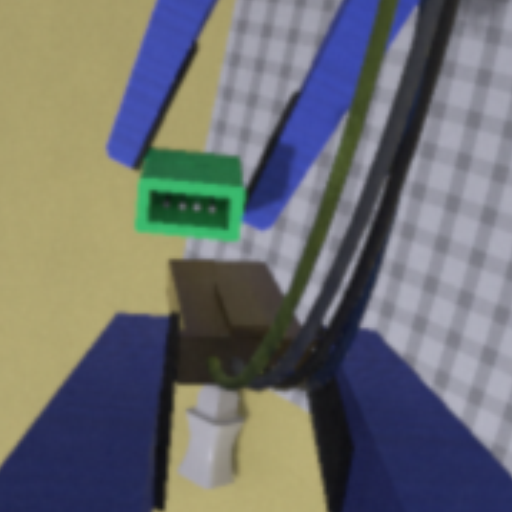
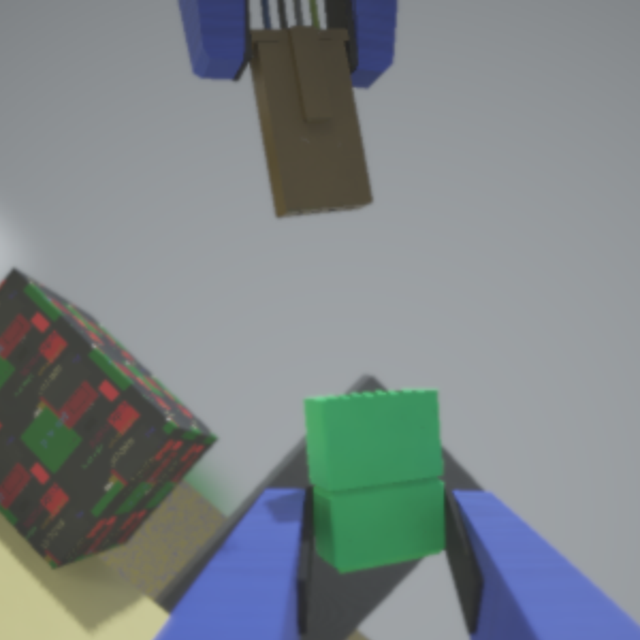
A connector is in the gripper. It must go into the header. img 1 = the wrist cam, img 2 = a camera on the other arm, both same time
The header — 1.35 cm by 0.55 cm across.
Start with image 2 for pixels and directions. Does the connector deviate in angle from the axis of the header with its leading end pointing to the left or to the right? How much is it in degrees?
5° right

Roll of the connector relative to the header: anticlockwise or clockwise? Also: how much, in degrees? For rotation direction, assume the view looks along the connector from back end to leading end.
2° anticlockwise

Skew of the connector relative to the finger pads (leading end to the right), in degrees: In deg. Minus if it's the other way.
7

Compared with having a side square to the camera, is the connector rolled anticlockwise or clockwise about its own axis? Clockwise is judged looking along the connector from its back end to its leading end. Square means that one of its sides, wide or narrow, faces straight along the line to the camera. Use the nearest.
anticlockwise

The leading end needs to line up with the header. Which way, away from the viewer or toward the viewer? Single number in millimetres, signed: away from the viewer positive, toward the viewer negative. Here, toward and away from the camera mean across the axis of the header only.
0.6

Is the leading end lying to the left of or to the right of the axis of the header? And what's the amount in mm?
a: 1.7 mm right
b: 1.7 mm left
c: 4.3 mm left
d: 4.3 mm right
c

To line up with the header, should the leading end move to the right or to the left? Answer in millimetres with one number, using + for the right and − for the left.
4.3

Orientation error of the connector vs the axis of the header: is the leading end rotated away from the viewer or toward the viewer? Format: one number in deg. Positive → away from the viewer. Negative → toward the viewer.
5
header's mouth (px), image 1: (189, 210)
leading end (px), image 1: (215, 276)
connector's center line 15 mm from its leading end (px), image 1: (230, 317)
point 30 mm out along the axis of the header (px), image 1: (183, 275)
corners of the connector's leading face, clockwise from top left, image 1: (167, 257), (264, 260), (261, 295), (166, 293)
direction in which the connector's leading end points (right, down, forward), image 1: [-0.09, -0.37, 0.92]
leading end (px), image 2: (324, 210)
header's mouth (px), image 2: (370, 393)
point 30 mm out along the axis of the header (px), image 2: (354, 187)
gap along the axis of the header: 26.6 mm
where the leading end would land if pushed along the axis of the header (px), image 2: (339, 396)
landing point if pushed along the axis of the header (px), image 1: (214, 218)

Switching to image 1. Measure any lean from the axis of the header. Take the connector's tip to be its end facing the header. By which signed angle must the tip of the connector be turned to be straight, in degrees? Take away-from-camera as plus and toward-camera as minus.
-3°

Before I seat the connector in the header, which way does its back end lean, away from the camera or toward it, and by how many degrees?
Toward the camera, by 3 degrees.

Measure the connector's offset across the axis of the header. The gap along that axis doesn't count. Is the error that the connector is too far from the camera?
Yes

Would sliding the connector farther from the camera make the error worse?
Yes
